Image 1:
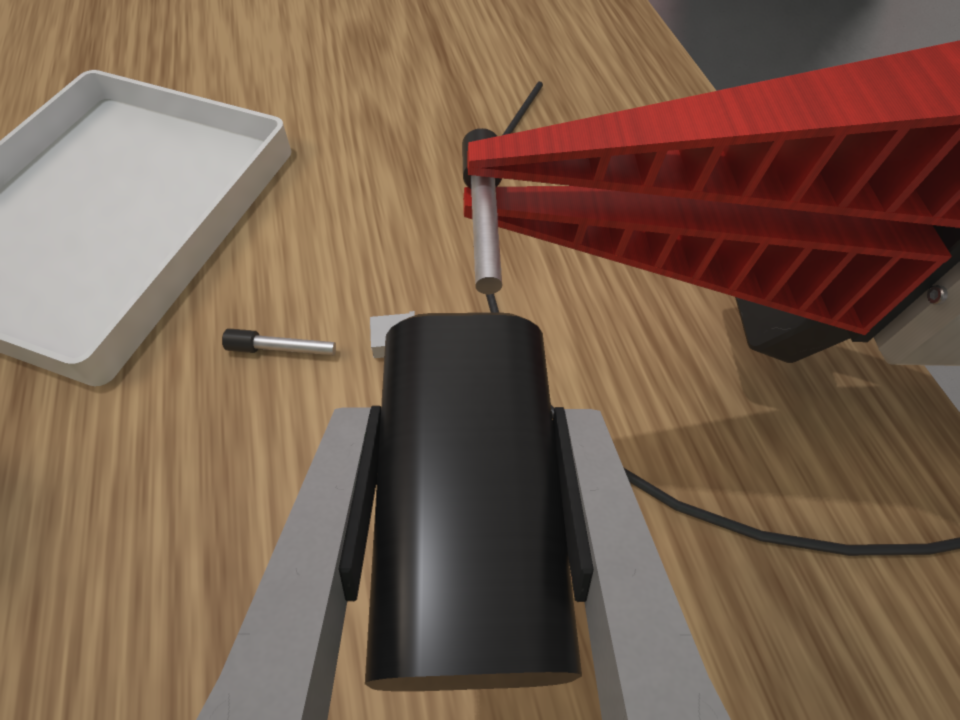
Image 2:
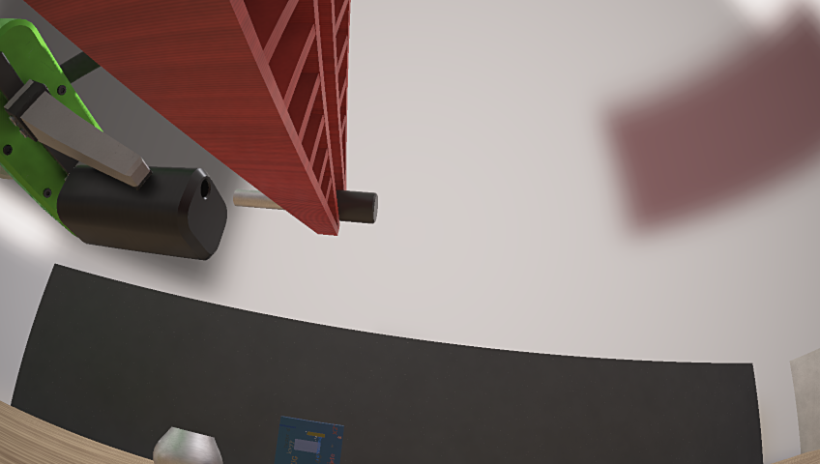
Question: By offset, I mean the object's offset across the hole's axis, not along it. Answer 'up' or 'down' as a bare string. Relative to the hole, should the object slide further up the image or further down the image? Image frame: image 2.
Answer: up
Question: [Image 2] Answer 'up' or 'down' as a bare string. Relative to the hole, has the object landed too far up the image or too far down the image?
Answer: down
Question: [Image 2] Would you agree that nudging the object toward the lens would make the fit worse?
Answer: No
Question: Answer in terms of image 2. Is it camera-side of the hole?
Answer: No.
